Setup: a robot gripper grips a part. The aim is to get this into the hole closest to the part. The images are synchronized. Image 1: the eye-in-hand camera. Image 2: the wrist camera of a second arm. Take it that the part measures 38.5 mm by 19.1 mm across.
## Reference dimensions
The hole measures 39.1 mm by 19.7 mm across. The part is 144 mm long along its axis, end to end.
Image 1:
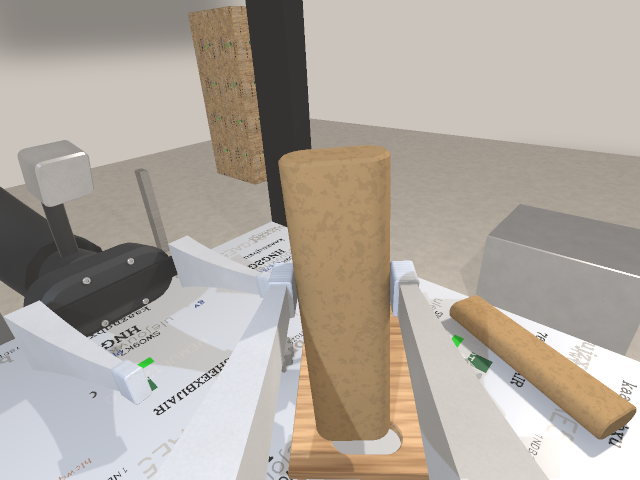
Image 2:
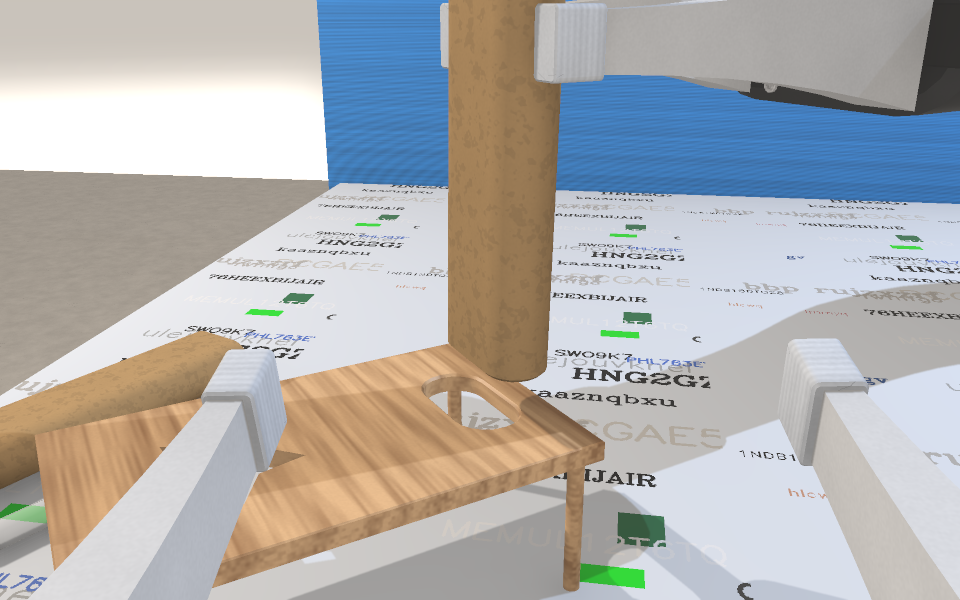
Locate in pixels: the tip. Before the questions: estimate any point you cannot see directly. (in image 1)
(352, 424)

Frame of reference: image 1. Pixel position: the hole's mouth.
(365, 436)

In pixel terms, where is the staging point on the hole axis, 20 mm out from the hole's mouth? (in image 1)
(366, 412)

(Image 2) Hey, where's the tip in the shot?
(495, 355)

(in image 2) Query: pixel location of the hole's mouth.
(469, 399)

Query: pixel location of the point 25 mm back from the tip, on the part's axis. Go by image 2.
(497, 276)

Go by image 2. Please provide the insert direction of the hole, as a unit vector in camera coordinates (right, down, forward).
[0.00, 0.94, 0.34]

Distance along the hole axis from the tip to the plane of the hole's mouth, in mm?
16 mm

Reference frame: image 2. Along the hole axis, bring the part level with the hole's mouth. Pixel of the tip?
(495, 405)

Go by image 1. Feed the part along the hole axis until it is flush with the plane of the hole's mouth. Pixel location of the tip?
(352, 444)

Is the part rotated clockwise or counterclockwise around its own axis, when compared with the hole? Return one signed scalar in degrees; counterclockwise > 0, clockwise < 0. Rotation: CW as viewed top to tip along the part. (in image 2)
0

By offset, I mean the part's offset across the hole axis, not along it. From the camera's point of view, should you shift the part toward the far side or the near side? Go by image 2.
The far side

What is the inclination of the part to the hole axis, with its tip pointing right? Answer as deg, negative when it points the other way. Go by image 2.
-1

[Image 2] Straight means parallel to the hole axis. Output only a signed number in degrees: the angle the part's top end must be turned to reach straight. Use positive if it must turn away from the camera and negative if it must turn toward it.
2

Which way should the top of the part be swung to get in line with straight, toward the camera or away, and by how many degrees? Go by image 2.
Away from the camera, 2°

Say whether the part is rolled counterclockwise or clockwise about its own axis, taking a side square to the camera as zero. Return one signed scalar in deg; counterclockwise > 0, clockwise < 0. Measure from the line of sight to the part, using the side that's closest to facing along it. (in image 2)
32
